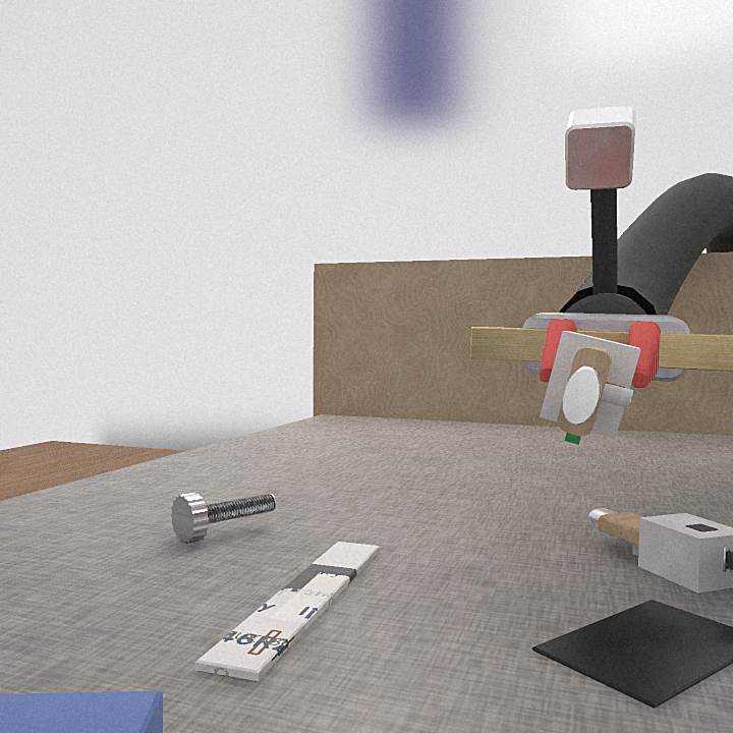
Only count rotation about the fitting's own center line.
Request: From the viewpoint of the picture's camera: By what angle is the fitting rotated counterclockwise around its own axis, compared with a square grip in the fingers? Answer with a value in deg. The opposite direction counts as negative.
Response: -11.9

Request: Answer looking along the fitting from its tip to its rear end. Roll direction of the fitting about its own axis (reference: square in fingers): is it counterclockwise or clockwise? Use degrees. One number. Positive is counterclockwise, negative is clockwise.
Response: -11.9
